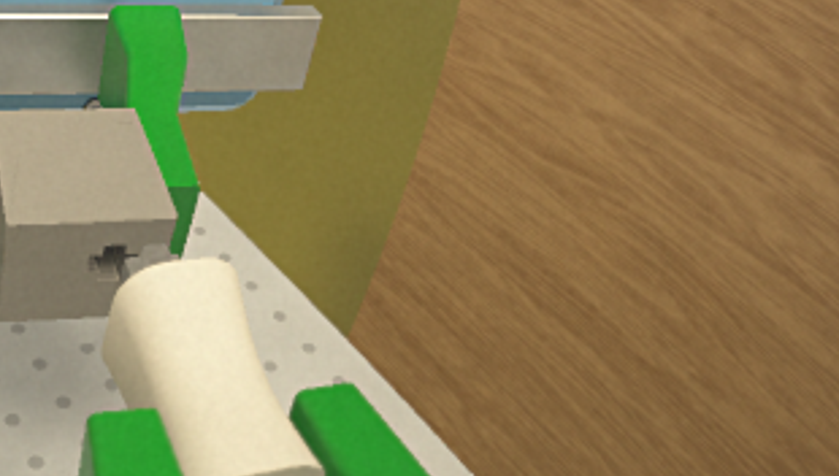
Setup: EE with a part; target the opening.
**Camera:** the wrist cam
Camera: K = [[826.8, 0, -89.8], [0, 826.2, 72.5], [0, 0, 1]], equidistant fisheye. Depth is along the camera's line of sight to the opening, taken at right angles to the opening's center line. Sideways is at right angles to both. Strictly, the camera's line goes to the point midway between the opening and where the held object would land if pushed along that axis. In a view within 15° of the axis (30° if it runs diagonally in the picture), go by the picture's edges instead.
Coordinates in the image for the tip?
(149, 264)
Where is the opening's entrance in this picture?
(112, 263)
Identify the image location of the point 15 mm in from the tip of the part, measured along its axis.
(183, 358)
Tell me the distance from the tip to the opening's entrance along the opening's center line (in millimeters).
11.3
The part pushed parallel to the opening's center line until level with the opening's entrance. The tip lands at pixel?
(129, 203)
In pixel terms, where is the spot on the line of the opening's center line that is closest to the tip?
(128, 323)
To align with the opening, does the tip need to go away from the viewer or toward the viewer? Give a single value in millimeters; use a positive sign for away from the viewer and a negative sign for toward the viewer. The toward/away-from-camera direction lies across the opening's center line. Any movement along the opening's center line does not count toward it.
+10.2
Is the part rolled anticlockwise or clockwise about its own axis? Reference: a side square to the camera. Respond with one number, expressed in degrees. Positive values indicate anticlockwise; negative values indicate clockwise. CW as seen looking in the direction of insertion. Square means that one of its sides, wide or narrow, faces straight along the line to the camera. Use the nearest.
-24
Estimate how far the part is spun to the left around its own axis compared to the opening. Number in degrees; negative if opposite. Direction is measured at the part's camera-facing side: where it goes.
0
